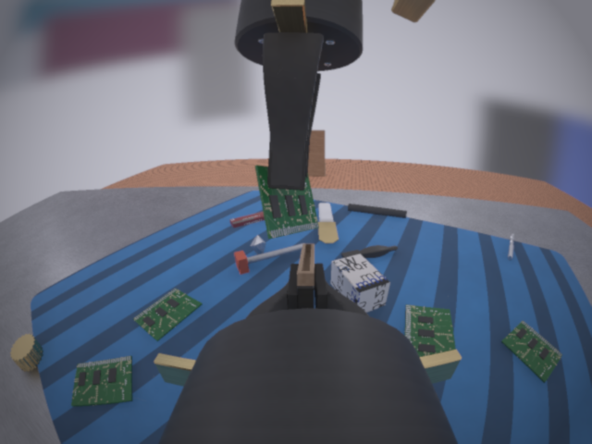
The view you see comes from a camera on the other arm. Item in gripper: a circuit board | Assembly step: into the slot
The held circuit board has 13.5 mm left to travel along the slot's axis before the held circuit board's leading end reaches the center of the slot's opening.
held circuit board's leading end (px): (297, 232)
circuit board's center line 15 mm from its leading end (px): (292, 207)
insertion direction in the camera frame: [0.02, 0.99, 0.16]
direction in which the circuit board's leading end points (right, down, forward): [0.19, 0.98, -0.03]
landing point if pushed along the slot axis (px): (297, 254)
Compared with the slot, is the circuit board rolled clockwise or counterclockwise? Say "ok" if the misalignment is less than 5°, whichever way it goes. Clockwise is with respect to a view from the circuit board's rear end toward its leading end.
clockwise
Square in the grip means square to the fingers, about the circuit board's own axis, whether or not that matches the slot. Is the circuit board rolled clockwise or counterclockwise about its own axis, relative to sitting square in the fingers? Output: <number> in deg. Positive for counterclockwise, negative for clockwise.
-26.5
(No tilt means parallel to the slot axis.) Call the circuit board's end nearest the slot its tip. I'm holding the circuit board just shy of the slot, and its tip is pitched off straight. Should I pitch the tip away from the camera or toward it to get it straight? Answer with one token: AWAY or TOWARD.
AWAY
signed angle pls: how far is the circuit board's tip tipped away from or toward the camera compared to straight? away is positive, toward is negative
-10.2°
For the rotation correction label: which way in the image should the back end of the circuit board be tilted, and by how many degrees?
Right, 10.2°
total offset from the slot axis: 5.7 mm
